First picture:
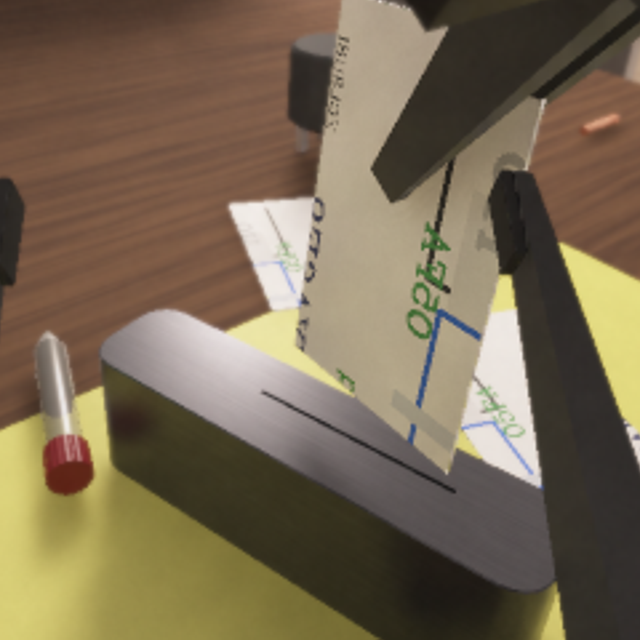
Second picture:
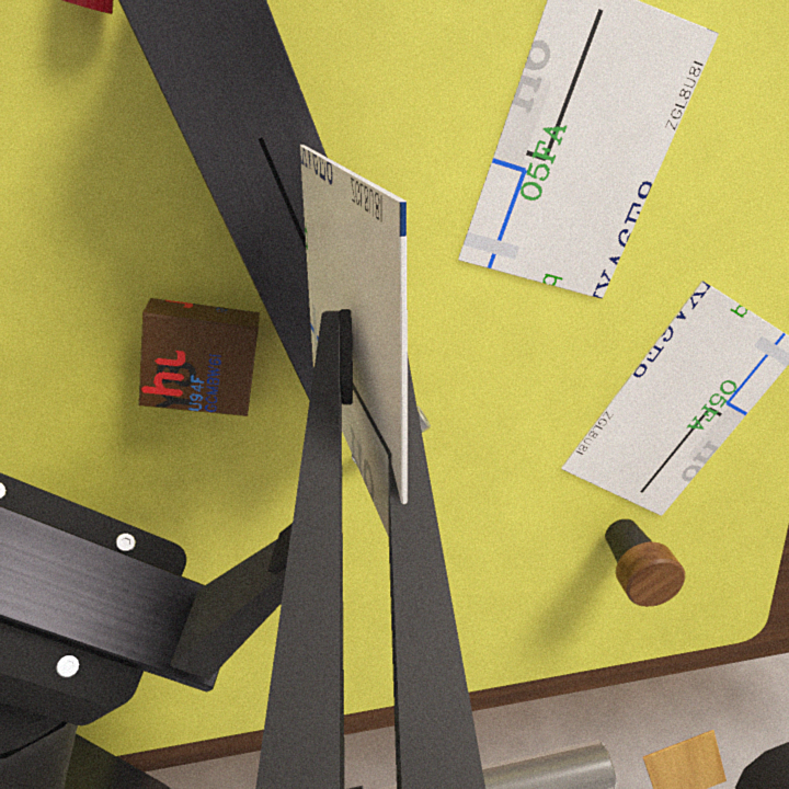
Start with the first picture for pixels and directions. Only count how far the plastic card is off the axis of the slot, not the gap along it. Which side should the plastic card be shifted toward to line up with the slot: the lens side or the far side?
the far side

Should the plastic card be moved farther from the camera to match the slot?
Yes

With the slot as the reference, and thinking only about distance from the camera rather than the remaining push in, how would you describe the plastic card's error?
Closer to the camera than the target

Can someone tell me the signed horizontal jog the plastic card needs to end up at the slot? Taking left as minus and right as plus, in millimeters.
-1.7 mm

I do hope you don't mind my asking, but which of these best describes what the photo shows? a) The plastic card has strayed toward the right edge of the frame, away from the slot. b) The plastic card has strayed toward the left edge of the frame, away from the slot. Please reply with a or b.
a

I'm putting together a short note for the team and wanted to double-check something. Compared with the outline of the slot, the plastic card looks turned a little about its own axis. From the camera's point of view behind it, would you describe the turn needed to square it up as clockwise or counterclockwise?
Counterclockwise

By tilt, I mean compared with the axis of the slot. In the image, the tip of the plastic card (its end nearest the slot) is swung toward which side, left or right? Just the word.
left

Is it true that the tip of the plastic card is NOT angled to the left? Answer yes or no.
no

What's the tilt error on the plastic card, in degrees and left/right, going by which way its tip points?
3° left

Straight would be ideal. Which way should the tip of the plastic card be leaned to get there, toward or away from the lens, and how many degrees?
Away from the lens, 7°

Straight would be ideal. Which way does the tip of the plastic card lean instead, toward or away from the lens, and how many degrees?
Toward the lens, 7°

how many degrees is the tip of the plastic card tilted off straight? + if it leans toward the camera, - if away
+7°
